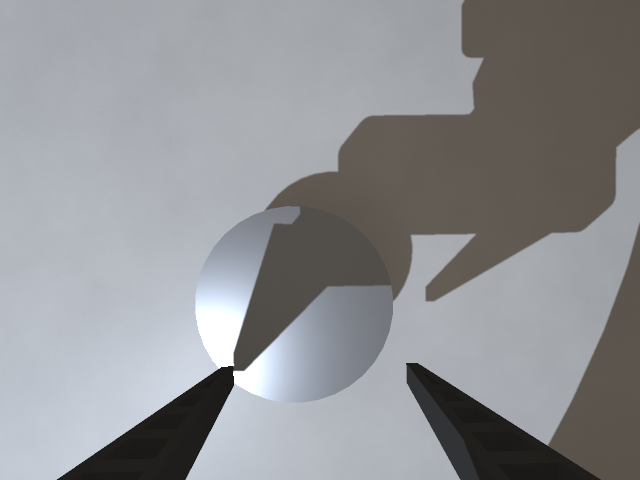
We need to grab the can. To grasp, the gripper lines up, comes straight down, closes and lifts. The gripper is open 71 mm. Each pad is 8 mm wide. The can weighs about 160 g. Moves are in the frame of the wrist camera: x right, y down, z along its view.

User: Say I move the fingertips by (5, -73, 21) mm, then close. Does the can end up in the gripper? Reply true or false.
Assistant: false
